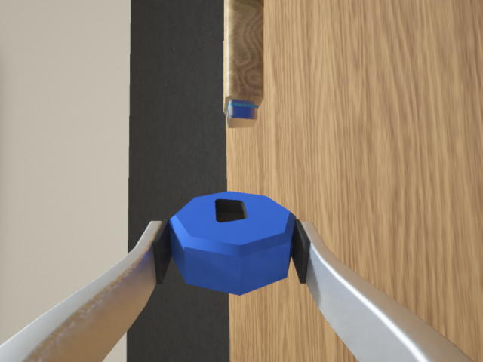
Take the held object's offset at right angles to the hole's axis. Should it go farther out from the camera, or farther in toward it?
Farther in toward the camera, 4 mm.

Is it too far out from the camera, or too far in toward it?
Too far out from the camera, 4 mm.

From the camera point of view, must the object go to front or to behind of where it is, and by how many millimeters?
To front, 4 mm

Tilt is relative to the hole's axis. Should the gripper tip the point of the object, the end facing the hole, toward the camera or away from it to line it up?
Away from it

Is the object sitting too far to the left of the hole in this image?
No
